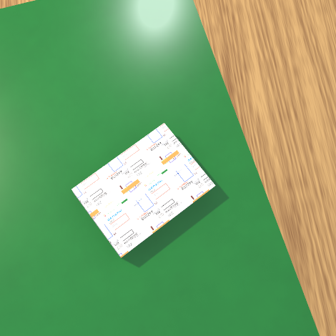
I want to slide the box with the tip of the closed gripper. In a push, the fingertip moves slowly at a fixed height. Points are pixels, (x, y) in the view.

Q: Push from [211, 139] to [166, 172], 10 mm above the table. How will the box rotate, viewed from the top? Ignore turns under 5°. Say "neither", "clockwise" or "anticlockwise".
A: neither
